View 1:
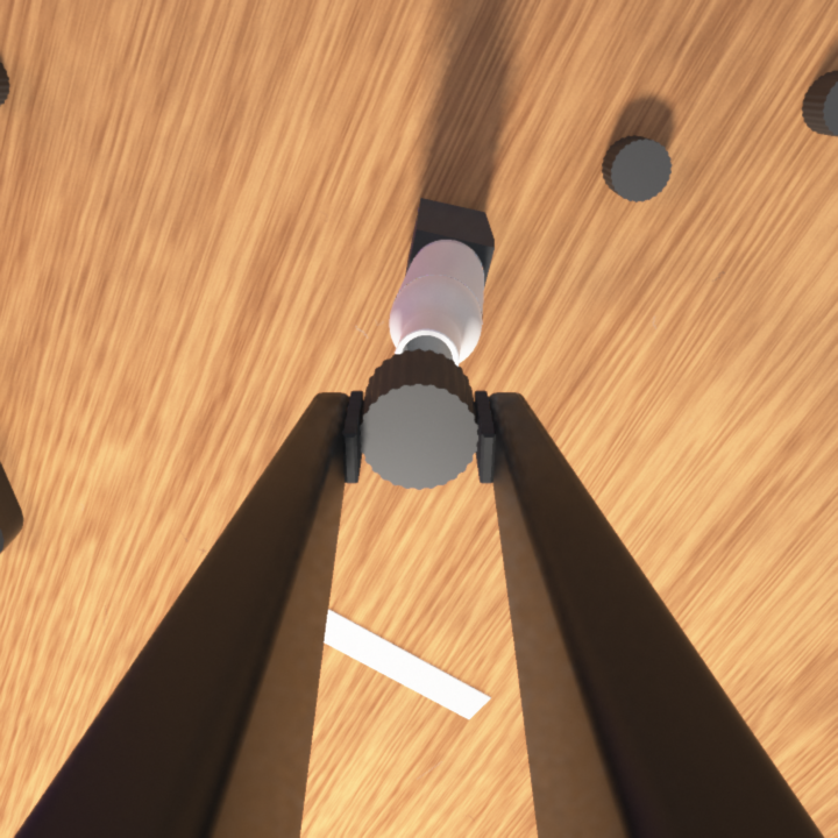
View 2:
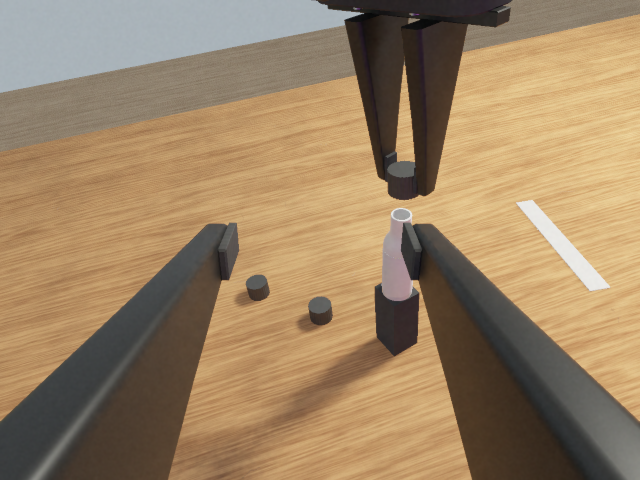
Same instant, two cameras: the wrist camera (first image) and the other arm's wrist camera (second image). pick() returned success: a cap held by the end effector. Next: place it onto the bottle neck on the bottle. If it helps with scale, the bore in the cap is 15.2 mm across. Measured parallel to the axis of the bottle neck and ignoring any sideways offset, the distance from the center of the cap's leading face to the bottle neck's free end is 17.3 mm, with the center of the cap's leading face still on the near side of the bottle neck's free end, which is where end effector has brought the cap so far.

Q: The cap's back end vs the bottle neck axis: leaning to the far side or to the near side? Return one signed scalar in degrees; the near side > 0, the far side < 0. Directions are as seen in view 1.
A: -0.9

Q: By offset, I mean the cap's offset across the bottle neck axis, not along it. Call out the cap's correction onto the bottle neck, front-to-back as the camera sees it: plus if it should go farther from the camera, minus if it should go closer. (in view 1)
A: -1.3 mm

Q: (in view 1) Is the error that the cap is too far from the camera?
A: Yes

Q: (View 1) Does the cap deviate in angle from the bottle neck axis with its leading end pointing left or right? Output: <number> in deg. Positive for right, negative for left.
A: -5.6

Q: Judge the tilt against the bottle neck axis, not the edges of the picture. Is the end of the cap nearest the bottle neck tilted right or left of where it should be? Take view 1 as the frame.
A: left
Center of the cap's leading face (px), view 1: (418, 399)
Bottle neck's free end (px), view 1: (426, 360)
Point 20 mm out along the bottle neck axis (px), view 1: (417, 398)
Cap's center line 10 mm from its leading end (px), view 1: (418, 423)
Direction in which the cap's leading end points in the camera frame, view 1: [0.00, -0.45, 0.89]
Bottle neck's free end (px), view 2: (401, 214)
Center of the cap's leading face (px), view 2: (404, 191)
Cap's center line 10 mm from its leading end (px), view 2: (404, 176)
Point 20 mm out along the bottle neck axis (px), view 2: (403, 188)
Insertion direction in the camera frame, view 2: [0.07, 0.73, 0.67]
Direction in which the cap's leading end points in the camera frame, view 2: [0.11, 0.79, 0.60]
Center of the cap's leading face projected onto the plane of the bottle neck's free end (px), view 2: (402, 213)
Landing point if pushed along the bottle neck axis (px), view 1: (426, 366)
